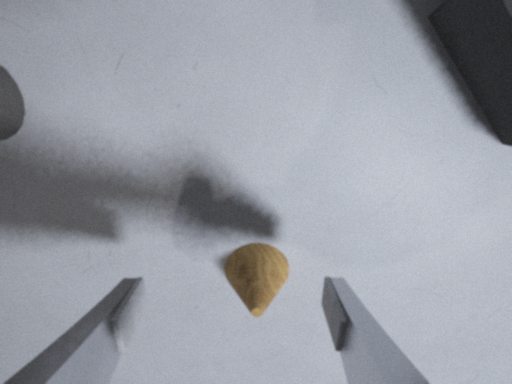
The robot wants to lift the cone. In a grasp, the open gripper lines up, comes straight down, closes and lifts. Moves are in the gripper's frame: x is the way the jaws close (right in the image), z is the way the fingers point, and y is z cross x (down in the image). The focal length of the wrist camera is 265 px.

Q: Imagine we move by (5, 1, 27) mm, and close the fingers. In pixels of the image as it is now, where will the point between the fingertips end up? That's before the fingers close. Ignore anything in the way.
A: (247, 256)

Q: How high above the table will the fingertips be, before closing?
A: 12 mm

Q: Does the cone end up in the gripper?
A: No

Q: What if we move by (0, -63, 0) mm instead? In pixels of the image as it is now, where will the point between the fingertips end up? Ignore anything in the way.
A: (229, 153)

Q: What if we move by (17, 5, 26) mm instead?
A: (269, 264)

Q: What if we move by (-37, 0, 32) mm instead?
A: (172, 250)
